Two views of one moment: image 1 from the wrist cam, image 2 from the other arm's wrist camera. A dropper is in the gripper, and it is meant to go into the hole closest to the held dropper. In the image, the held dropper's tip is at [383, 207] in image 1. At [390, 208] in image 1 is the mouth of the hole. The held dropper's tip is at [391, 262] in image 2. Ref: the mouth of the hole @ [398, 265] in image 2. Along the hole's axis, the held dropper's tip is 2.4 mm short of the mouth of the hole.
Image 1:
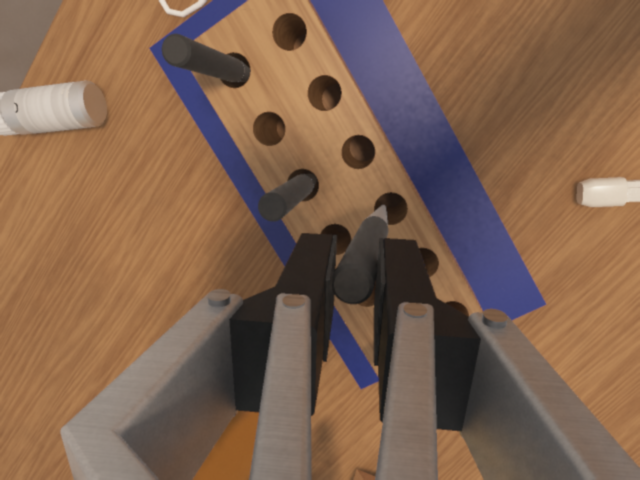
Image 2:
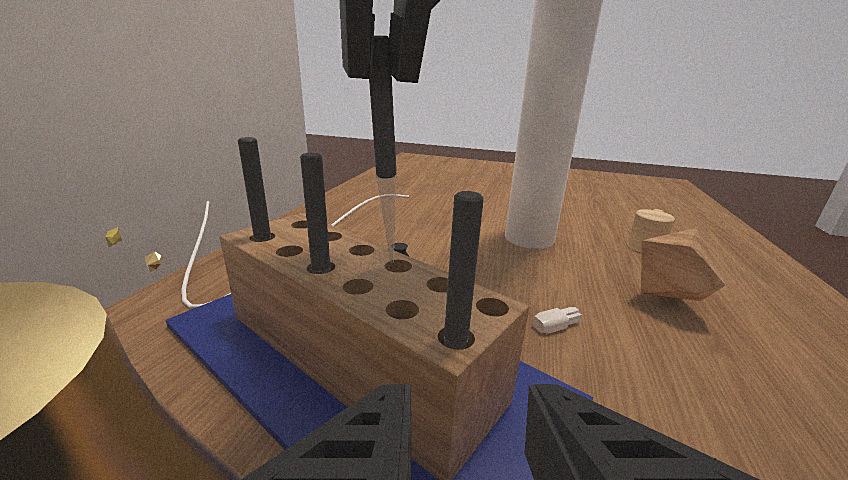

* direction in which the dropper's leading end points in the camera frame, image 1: [0.20, -0.23, 0.95]
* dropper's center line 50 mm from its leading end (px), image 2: [386, 180]
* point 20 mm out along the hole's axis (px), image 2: [398, 235]
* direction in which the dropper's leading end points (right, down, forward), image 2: [0.02, 0.90, 0.44]
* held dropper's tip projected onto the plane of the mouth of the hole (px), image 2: [391, 265]
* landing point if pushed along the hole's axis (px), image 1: [383, 206]
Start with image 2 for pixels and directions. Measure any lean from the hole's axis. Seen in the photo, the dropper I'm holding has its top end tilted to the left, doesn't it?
Yes
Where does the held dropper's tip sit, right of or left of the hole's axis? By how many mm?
left, 3.8 mm
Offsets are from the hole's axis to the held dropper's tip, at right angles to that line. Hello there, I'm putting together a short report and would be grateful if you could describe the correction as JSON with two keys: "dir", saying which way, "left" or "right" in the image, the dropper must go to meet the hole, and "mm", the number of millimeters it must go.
{"dir": "right", "mm": 3.8}
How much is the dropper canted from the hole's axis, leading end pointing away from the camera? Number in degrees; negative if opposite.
1
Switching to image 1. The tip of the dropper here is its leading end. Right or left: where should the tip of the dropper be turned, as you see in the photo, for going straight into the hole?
left
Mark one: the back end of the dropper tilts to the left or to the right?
left
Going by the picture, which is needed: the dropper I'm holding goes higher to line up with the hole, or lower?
lower
